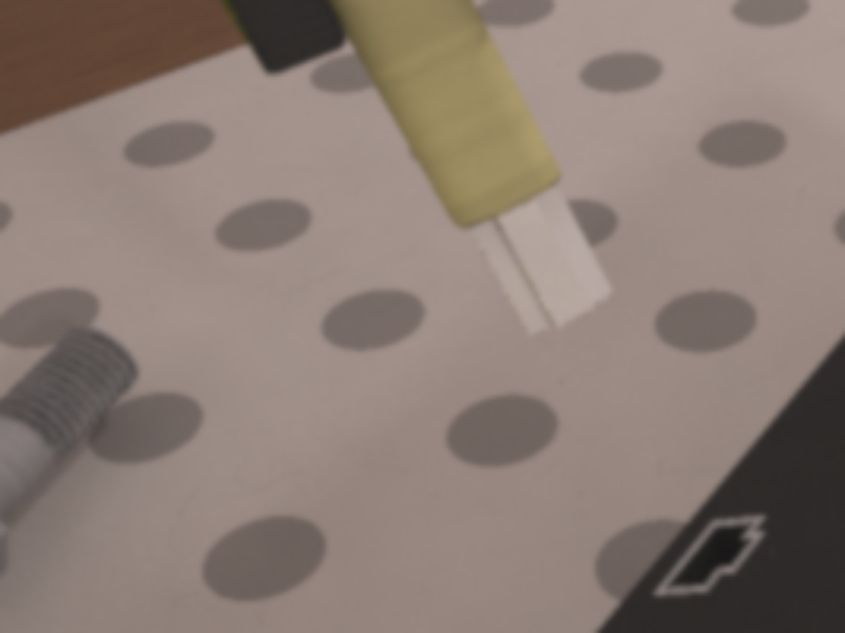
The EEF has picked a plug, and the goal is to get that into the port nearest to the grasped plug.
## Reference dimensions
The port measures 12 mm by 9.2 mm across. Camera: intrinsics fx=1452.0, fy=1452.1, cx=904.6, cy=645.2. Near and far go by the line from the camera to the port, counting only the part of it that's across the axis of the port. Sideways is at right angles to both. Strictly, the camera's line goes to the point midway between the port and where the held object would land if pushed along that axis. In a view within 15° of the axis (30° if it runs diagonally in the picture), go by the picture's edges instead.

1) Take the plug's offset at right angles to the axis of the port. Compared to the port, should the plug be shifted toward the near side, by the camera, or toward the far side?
Toward the near side, 22.2 mm.

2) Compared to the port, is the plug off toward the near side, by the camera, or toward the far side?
Toward the far side, 22.2 mm.

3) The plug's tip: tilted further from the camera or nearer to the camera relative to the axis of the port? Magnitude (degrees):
0.0 degrees

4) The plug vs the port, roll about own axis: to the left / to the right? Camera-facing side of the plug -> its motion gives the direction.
Left

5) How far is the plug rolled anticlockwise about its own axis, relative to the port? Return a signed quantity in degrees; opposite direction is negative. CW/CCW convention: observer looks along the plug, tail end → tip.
-36.1

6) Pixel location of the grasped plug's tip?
[568, 311]

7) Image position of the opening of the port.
[710, 555]

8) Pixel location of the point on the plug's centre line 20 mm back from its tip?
[487, 162]

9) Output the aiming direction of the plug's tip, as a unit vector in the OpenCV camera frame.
[0.36, 0.77, 0.52]

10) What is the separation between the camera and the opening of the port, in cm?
18.2 cm

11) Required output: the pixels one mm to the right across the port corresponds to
8.1

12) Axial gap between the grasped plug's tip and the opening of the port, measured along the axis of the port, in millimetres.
28.8 mm

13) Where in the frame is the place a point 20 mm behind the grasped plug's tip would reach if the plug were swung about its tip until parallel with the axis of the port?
[475, 168]

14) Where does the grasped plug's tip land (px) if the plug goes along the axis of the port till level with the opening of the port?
[685, 490]
